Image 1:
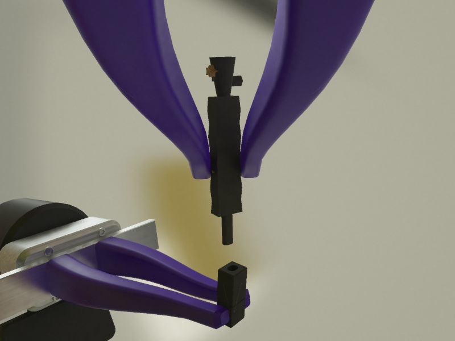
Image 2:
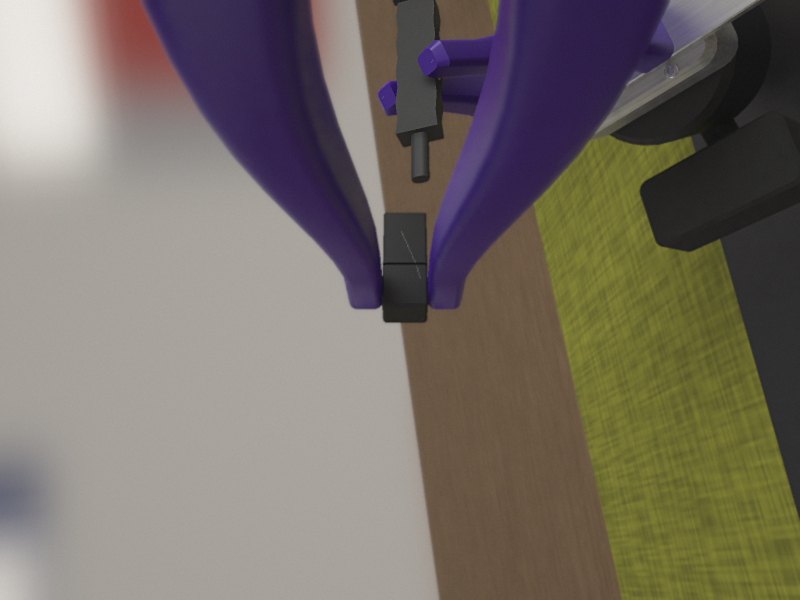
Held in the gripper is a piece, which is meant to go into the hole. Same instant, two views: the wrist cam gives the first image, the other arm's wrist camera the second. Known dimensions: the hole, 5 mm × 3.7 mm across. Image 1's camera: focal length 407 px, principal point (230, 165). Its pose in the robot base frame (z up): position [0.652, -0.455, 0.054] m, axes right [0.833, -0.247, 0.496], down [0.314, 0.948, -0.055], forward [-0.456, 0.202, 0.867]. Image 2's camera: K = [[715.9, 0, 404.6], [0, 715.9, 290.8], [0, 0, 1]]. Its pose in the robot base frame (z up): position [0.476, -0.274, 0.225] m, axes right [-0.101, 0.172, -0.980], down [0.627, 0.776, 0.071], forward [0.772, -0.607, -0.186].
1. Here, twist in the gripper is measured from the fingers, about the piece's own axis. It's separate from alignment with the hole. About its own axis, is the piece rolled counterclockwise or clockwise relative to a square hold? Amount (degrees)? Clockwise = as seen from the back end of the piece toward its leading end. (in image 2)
counterclockwise, 32°
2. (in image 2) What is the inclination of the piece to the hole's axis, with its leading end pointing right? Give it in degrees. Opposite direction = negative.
0
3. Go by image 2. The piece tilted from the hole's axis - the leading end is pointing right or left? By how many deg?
0°
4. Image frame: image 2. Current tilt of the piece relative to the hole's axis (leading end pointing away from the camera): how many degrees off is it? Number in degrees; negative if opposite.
5
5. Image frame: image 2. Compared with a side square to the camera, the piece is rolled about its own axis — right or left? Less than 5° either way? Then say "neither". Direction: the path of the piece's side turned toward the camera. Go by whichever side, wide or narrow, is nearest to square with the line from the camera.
left
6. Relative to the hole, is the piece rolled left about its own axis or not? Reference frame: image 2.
yes
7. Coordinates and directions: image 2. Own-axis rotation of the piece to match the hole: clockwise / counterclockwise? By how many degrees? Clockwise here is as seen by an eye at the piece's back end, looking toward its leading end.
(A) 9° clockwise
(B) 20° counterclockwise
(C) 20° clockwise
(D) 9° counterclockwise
B
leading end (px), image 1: (227, 243)
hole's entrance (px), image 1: (232, 268)
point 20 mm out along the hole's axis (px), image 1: (235, 221)
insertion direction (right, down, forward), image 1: [-0.04, 0.96, 0.27]
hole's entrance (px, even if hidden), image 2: (405, 222)
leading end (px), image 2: (420, 179)
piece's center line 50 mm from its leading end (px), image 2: (418, 22)
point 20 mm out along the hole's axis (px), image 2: (405, 154)
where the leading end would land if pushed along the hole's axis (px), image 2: (421, 221)
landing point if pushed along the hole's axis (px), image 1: (226, 271)
